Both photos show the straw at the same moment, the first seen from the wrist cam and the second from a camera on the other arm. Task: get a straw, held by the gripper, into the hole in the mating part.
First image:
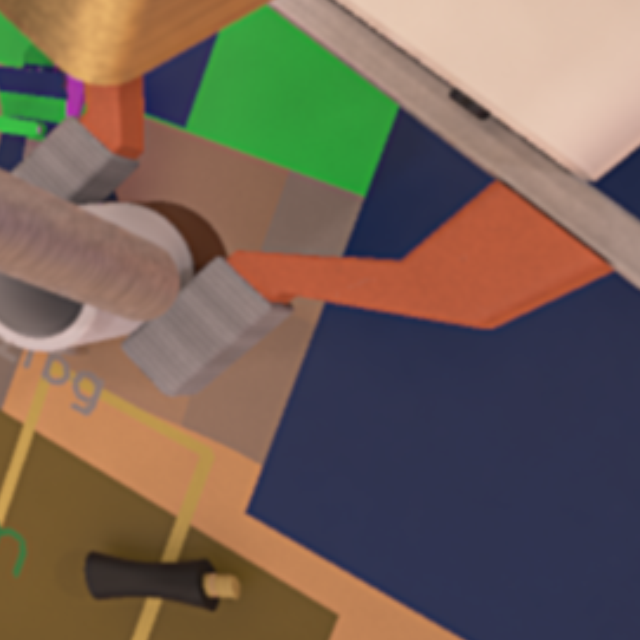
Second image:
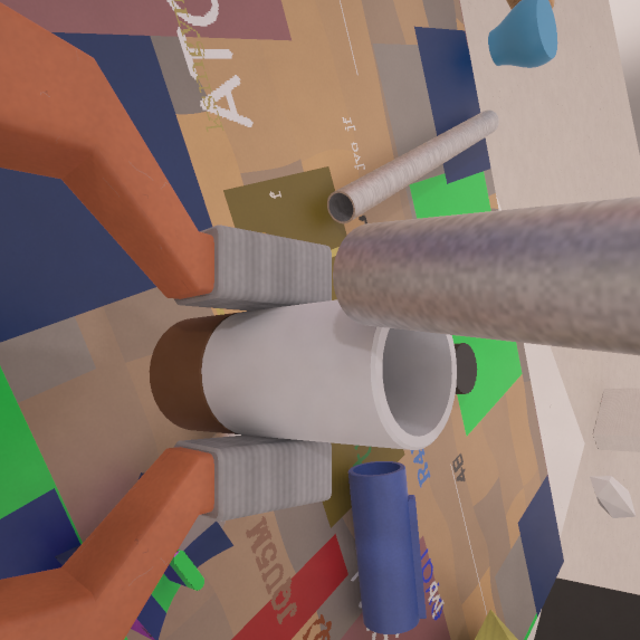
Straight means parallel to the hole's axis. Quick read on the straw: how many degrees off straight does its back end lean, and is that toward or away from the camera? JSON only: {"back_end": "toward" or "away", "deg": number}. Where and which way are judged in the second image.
{"back_end": "toward", "deg": 12}
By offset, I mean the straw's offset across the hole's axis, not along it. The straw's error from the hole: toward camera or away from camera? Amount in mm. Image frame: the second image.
Toward camera, 10.8 mm.
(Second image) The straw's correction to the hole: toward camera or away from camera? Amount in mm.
Away from camera, 10.8 mm.
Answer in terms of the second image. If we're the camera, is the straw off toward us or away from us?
toward us
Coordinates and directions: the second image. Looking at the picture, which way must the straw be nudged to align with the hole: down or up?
Down
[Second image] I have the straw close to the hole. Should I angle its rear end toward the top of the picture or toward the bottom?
Top
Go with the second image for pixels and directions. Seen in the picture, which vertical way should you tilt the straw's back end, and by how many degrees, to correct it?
Up, 8°
